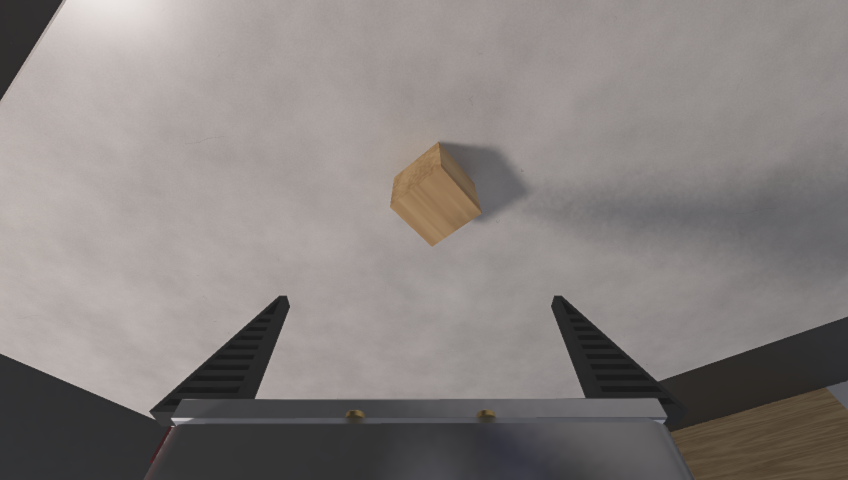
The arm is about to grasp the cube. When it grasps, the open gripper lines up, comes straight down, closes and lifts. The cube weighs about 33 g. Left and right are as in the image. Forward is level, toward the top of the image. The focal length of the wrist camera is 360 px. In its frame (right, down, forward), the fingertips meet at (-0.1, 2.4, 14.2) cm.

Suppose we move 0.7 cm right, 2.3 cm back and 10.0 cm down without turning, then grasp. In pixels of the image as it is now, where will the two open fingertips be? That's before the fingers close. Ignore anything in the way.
(351, 214) and (510, 215)

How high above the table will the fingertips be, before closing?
1.6 cm

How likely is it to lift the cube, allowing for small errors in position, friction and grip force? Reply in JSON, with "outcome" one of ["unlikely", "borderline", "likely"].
{"outcome": "unlikely"}

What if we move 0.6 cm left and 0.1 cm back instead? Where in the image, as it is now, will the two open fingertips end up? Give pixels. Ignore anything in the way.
(275, 303) and (537, 303)

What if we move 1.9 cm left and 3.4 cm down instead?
(270, 248) and (491, 248)
